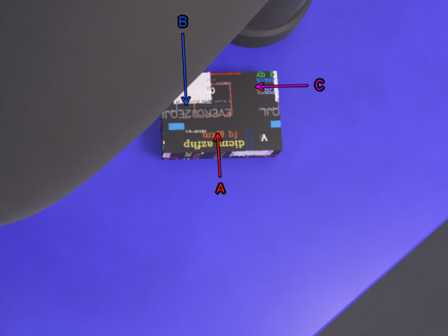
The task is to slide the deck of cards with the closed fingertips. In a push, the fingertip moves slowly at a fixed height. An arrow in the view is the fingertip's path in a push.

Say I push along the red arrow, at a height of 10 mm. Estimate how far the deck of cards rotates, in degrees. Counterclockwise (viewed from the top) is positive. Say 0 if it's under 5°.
0
